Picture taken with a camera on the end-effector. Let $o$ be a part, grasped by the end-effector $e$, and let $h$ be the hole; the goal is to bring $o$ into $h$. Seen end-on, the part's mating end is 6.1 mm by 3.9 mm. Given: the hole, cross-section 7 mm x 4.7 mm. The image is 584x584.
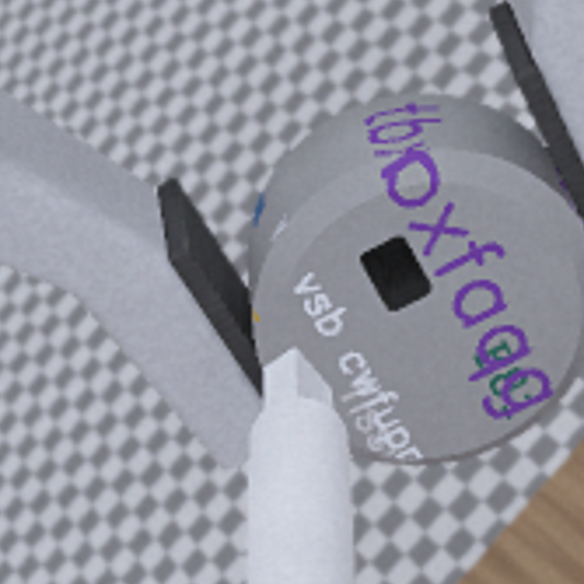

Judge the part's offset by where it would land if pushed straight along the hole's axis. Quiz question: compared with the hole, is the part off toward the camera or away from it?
Away from it

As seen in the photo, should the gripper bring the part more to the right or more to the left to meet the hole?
It should bring it more to the right.

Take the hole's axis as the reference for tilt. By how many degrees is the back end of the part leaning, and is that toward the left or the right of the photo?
3°, toward the left.

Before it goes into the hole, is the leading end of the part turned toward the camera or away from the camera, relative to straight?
away

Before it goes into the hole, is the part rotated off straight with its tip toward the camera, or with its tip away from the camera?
It's rotated with its tip away from the camera.

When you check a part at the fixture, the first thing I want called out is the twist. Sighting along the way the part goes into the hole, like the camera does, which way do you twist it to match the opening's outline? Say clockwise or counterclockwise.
clockwise

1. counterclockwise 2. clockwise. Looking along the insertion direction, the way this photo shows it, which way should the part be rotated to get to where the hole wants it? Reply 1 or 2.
2
